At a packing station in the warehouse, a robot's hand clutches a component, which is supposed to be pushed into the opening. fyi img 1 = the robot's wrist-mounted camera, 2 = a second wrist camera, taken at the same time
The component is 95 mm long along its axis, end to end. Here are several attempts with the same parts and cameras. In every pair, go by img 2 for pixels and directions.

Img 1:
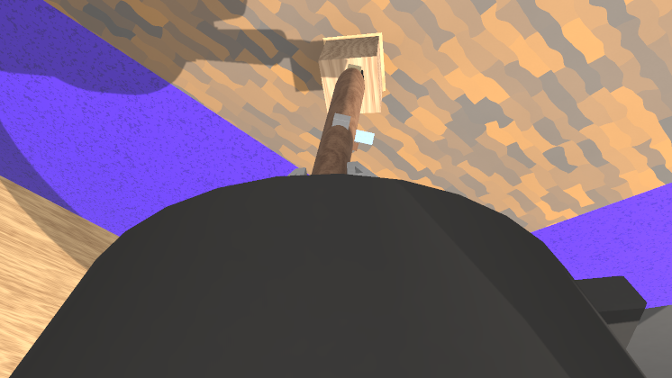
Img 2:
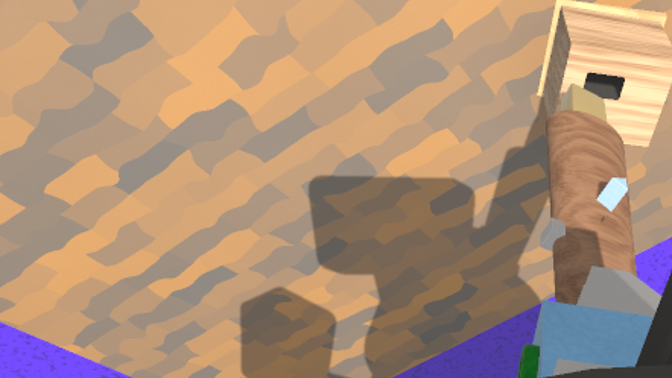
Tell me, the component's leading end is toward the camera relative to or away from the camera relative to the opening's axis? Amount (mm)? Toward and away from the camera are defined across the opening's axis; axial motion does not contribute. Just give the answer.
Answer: Toward, 3.6 mm
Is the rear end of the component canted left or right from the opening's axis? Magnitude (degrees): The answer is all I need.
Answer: Left, 5 deg
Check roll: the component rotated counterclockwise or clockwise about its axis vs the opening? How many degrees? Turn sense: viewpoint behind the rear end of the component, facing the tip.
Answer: Clockwise, 17 deg
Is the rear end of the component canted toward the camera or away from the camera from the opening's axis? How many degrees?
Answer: Toward, 4 deg
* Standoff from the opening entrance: 9.5 mm

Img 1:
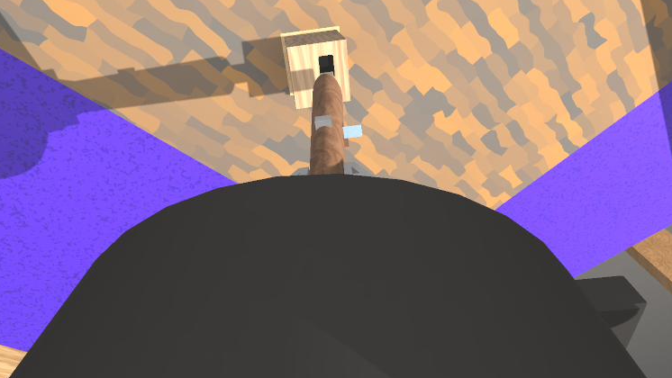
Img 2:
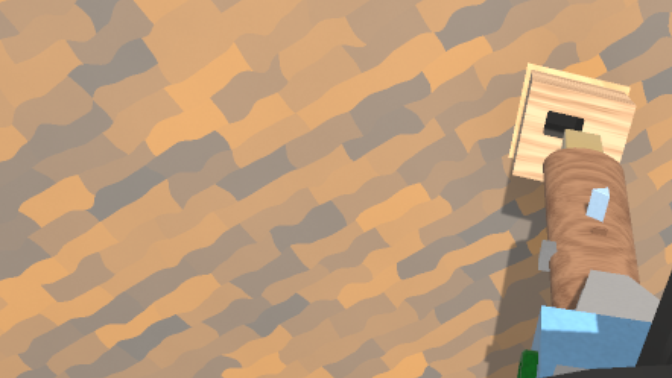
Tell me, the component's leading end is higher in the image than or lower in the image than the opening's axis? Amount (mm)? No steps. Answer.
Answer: Lower, 2.7 mm
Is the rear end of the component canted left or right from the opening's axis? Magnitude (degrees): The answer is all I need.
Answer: Left, 2 deg
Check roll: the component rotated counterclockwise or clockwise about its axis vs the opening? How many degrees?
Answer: Counterclockwise, 2 deg
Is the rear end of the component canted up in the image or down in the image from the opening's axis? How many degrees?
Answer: Down, 9 deg
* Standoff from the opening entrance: 9.5 mm

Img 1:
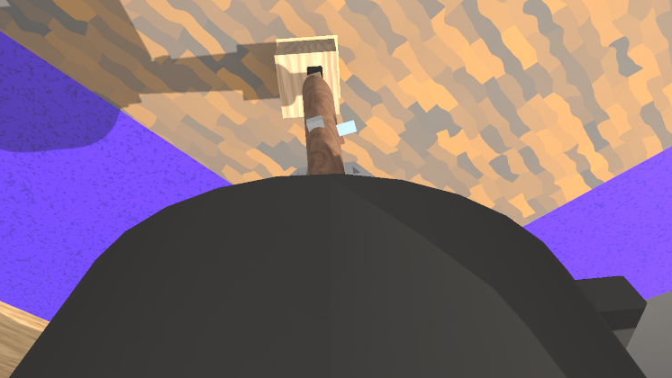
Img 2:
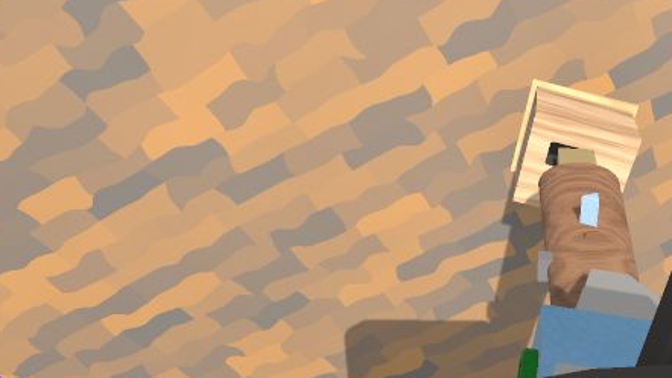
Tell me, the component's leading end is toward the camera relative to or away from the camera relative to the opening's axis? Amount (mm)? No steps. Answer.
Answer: Away, 0.6 mm
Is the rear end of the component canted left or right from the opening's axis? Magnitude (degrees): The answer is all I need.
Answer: Right, 1 deg
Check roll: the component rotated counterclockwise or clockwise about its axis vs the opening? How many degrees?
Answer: Counterclockwise, 12 deg
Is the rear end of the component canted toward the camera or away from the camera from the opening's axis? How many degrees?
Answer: Toward, 2 deg
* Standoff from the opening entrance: 0.3 mm
